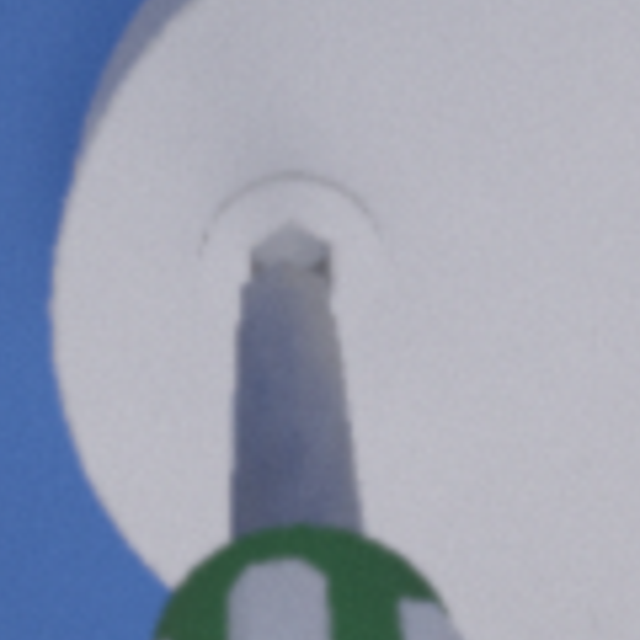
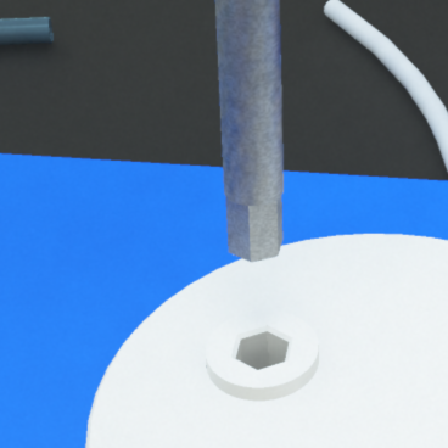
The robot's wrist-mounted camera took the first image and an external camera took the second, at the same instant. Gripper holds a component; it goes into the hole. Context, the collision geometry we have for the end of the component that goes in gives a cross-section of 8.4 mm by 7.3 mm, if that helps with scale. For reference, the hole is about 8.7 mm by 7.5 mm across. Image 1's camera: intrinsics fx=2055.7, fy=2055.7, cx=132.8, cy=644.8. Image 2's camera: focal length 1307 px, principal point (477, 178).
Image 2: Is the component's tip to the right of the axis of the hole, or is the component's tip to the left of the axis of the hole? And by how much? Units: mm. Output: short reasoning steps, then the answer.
Tip at (255, 248), hole at (262, 347)
Gap along the axis ≈ 16.8 mm
Pushed straight in, it lands at (260, 333)
Its miss has a component of 0.8 px to the left
Scale that way ≈ 6.61 px/mm
Offset = 0.8 / 6.61 = 0.1 mm
So: left, 0.1 mm
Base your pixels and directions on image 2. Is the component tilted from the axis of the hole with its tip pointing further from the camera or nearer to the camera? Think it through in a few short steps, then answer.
Tip at (255, 248)
30 mm back along its center line: (249, 63)
If it were straight, that would be at (246, 74)
The difference has a component of 11.3 px further from the camera
At about 3.88 px/mm, that's 11.3 / 3.88 = 2.9 mm
Its back end leans asin(2.9 / 30) = 6° that way, so its tip points nearer to the camera
So: nearer
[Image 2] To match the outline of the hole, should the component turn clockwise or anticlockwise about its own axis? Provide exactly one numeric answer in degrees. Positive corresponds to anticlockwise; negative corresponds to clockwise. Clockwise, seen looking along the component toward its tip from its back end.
1
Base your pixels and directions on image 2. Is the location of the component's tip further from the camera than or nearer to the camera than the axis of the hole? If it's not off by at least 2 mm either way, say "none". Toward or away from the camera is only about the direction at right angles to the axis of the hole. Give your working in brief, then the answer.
Image 2: tip at (255, 248), hole at (262, 347)
Image 1: tip at (285, 305), hole at (292, 270)
Let g be the gap along the axis, d the offset away from image 2's camera, and s the offset to the right in image 2
s ≈ -0.1 mm
In image 2 it looks 14.4 mm out along the axis: 0.73 g + 0.69 d = 14.4
In image 1 it looks 2.8 mm out along the axis: 0.34 g - 0.92 d - 0.18 s = 2.8
Solving: g = 16.7 mm, d = 3.2 mm
So: further
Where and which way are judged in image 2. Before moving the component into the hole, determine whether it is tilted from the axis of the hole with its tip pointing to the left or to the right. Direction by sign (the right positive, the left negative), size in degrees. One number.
-1
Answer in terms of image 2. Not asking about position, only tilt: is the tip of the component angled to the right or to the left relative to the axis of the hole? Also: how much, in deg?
left, 1°
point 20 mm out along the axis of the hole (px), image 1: (297, 352)
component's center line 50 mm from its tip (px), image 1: (295, 515)
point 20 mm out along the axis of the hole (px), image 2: (256, 245)
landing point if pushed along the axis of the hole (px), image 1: (281, 239)
